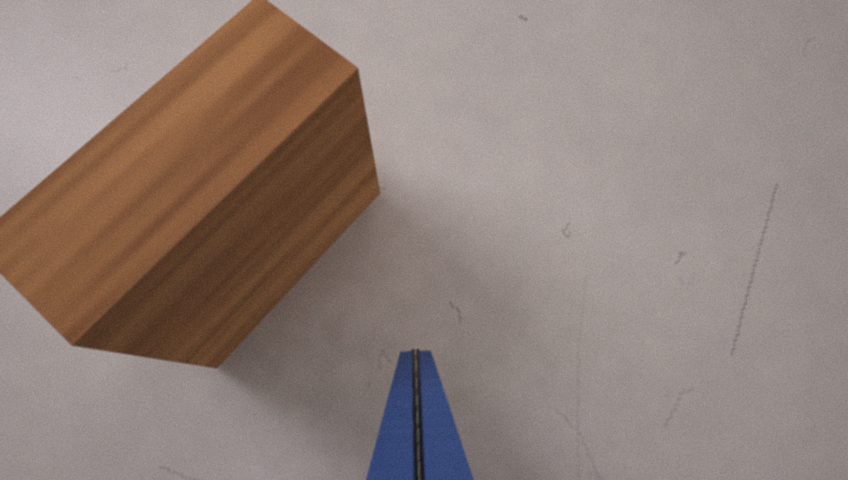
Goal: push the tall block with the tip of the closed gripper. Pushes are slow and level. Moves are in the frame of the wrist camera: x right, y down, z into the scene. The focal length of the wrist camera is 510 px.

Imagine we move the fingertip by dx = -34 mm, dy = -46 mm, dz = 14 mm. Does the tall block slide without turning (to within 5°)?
No
